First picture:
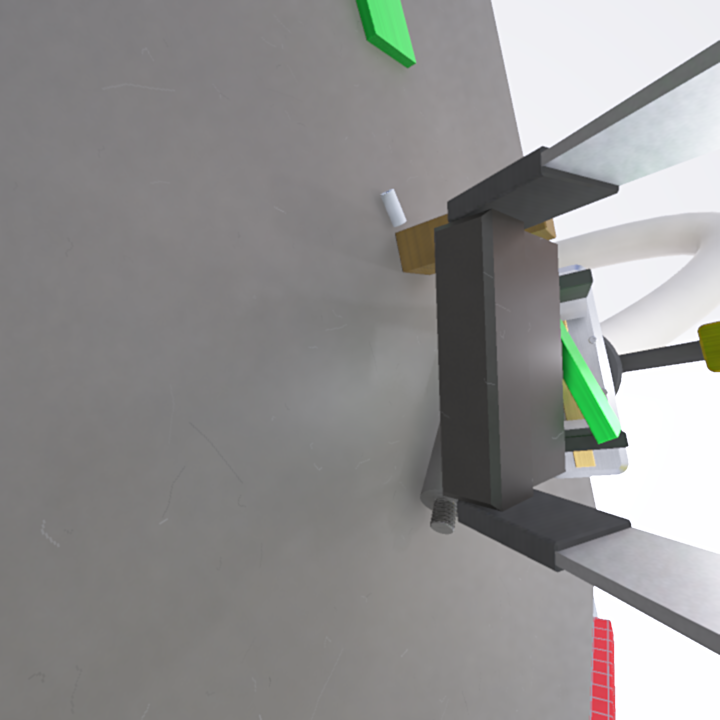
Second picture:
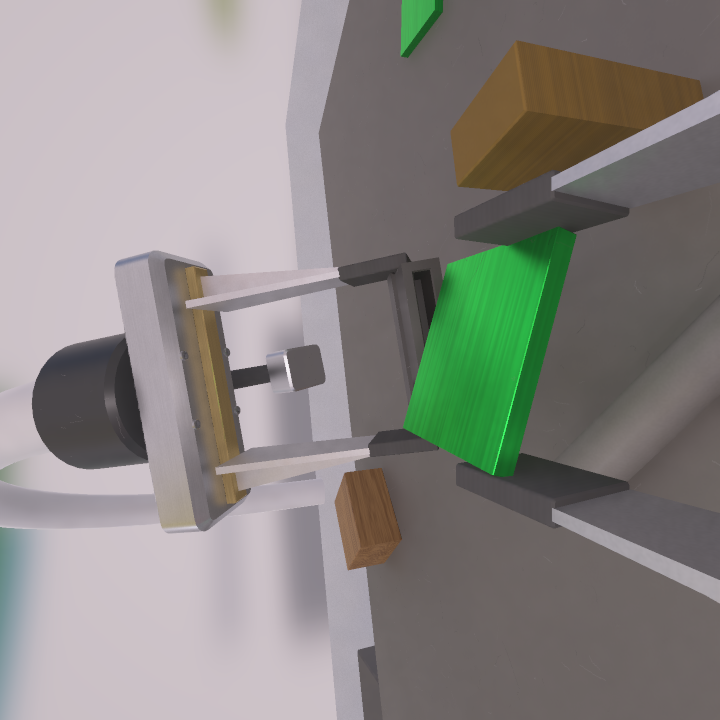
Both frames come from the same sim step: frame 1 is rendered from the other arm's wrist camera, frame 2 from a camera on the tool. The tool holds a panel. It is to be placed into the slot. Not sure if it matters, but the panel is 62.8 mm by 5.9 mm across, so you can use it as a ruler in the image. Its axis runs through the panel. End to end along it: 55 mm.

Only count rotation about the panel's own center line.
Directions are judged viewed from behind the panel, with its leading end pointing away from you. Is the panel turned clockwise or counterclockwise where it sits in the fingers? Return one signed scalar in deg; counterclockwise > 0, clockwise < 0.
-16.3
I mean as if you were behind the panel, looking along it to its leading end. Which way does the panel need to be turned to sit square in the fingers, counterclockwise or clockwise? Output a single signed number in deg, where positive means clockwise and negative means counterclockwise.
-16.3
